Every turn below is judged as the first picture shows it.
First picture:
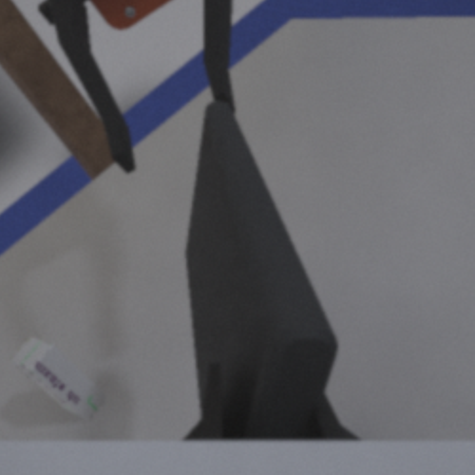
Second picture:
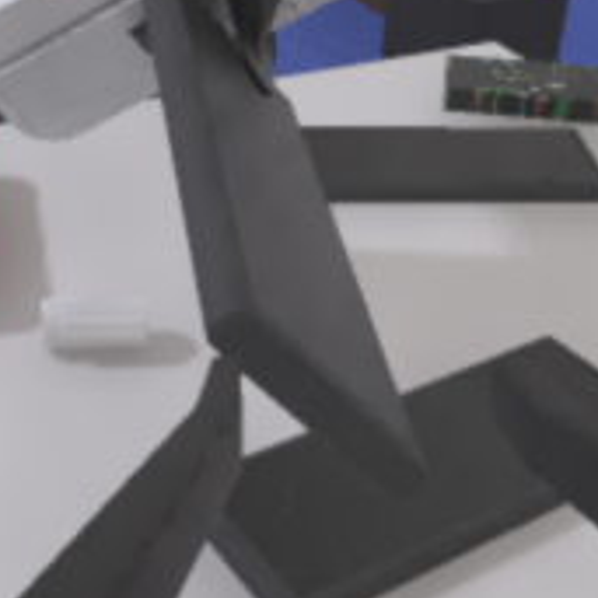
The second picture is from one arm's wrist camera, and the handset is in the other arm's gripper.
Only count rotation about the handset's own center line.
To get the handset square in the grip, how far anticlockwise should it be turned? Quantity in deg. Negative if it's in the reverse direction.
9.0
